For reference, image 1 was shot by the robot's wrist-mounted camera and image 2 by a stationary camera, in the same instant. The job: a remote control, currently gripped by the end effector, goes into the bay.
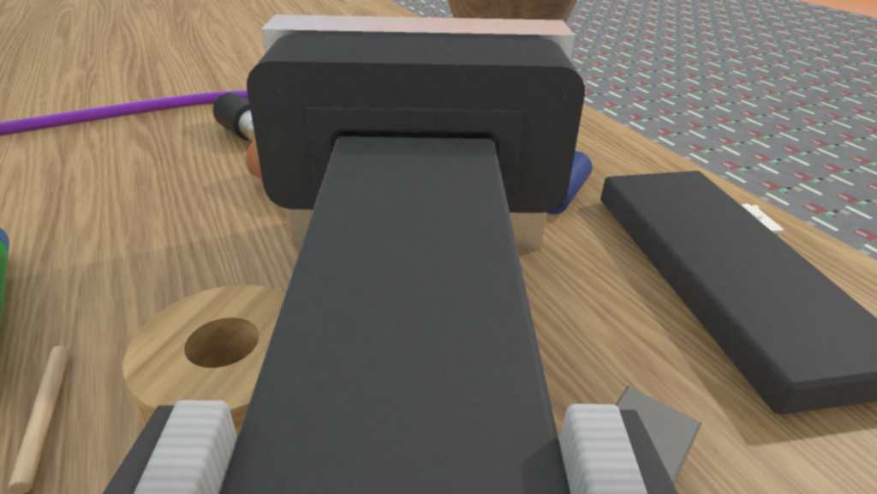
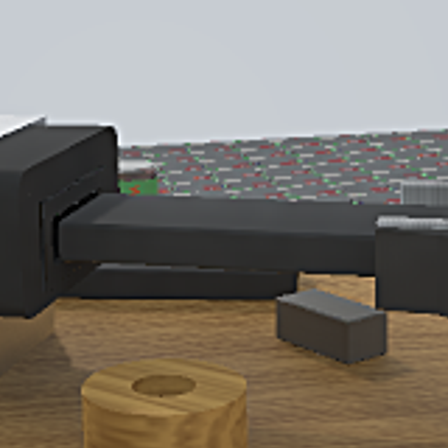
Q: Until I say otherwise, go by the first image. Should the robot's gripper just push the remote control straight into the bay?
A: Yes. It's lined up and straight, so slide it straight in.
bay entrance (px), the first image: (415, 156)
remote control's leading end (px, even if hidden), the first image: (415, 156)
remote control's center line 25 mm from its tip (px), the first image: (413, 198)
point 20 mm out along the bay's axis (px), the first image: (413, 188)
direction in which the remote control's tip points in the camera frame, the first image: [0.00, -0.57, 0.82]
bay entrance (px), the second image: (79, 225)
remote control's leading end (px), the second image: (79, 225)
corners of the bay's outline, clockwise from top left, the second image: (52, 221), (101, 190), (102, 229), (54, 263)
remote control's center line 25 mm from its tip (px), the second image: (152, 228)
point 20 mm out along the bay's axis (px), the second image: (137, 227)
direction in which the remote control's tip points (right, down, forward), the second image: [-0.95, -0.03, 0.30]
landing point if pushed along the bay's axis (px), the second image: (79, 225)
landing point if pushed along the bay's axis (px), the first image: (415, 156)
